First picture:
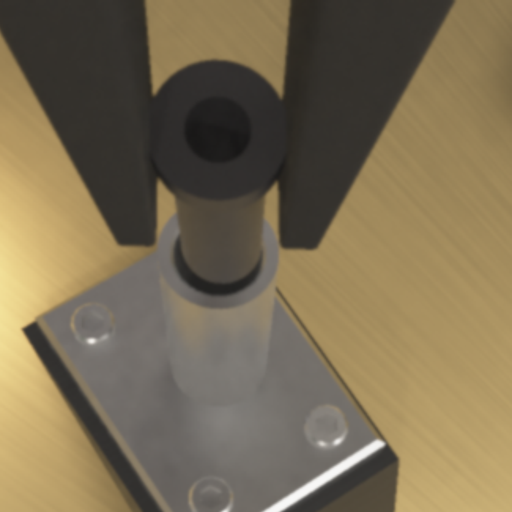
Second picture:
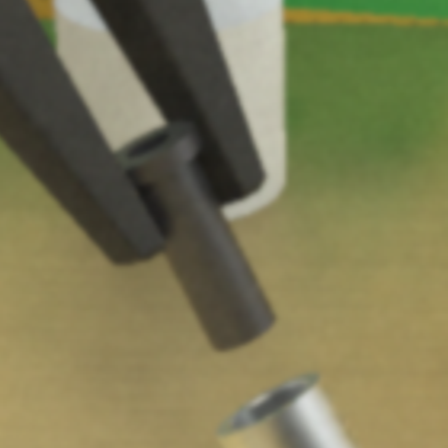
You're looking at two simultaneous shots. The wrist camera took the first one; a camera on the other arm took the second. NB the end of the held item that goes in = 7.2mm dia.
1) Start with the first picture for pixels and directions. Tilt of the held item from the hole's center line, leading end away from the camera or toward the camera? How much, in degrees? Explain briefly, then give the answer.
If it were straight, the held item would be seen about 30° from end-on
It's seen about 20° from end-on
Its tail end leans 30 - 20 = 10° toward the camera, so its leading end points away from the camera
Answer: away, 10 deg
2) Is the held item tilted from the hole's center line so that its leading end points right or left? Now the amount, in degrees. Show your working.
Leading end at (221, 243)
20 mm back along its center line: (218, 138)
If it were straight, that would be at (222, 91)
The difference has a component of 4.2 px left
At about 14.47 px/mm, that's 4.2 / 14.47 = 0.3 mm
Its tail end leans asin(0.3 / 20) = 1° that way, so its leading end points right
Answer: right, 1 deg
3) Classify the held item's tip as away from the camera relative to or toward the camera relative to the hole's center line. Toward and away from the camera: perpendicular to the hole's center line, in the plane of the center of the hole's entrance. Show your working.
The first picture: leading end at (221, 243), hole at (218, 252)
The second picture: leading end at (243, 331), hole at (267, 404)
Let g be the gap along the axis, d the offset away from the first picture's camera, and s the offset to the right in the first picture
s ≈ 0.3 mm
In the first picture it looks 0.8 mm out along the axis: 0.49 g + 0.87 d = 0.8
In the second picture it looks 7.4 mm out along the axis: 0.98 g + 0.2 d + 0.07 s = 7.4
Solving: g = 8.3 mm, d = -3.8 mm
Answer: toward
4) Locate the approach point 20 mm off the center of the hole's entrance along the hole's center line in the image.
(218, 120)
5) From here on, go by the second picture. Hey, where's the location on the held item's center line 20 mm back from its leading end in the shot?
(154, 157)
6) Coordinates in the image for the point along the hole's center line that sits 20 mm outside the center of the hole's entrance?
(169, 233)
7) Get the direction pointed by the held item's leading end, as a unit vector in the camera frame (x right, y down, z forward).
[0.43, 0.84, 0.33]
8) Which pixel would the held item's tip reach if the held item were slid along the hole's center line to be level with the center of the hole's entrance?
(284, 403)
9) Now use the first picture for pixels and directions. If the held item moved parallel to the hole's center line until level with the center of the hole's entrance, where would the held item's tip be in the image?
(221, 288)
